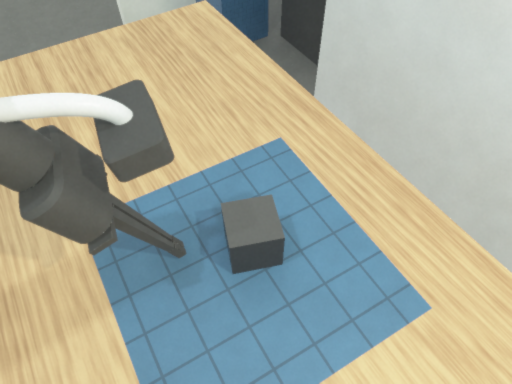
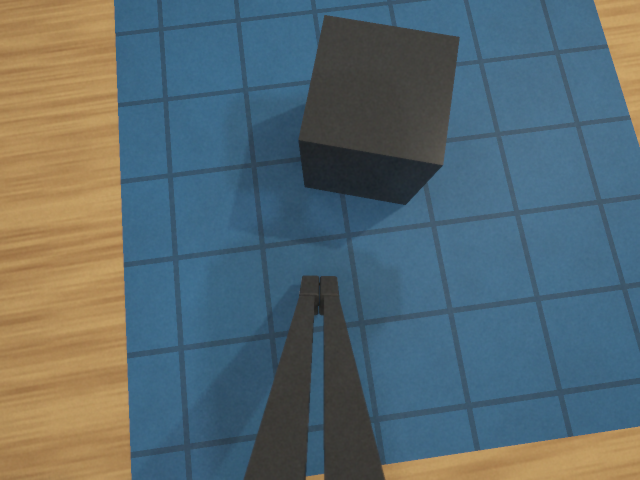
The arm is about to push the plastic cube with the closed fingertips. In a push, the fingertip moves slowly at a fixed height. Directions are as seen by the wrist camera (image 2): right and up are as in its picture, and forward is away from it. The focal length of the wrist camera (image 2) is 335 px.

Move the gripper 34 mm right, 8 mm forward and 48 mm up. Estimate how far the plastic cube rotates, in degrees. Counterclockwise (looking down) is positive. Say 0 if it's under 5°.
16

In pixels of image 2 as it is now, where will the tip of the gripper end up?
(388, 183)

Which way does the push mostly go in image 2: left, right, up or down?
up
